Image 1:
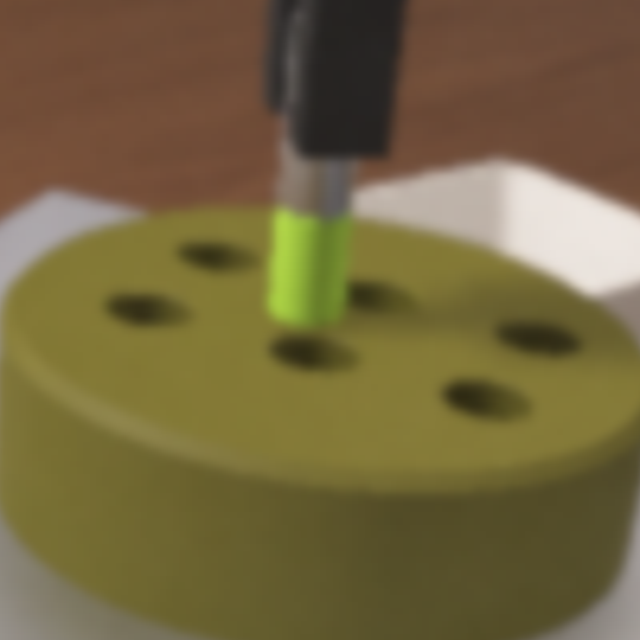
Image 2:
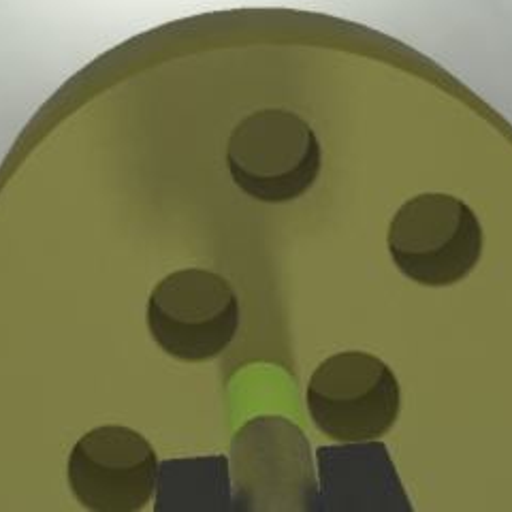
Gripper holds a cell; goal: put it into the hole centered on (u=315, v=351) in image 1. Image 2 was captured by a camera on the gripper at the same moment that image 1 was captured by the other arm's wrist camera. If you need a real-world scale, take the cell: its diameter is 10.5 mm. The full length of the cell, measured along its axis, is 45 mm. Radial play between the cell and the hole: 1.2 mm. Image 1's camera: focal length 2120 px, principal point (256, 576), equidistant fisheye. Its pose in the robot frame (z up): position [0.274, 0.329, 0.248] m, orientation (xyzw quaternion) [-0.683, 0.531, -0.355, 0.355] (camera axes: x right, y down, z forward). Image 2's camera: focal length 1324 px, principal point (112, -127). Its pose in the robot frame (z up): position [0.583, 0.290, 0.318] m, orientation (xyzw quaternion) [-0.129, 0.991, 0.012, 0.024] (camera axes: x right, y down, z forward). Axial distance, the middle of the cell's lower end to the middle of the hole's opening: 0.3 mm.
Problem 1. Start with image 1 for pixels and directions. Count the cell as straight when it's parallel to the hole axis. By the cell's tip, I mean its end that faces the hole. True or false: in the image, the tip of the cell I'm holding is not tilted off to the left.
True
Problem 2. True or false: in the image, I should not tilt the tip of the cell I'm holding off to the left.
False
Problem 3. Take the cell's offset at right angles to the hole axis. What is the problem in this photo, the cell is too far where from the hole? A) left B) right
A
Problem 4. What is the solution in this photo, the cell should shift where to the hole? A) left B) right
B
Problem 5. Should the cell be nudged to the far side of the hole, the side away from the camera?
No
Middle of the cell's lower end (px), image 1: (305, 312)
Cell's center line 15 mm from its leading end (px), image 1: (314, 214)
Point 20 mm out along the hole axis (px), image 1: (332, 215)
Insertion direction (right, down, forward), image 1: [-0.11, 0.86, 0.50]
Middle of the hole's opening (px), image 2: (353, 397)
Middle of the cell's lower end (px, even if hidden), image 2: (261, 397)
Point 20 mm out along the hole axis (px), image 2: (374, 463)
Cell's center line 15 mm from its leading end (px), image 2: (269, 449)
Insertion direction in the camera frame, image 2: [0.05, -0.02, 1.00]
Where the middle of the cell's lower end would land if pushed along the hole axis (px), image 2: (261, 396)
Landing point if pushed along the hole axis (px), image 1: (305, 314)
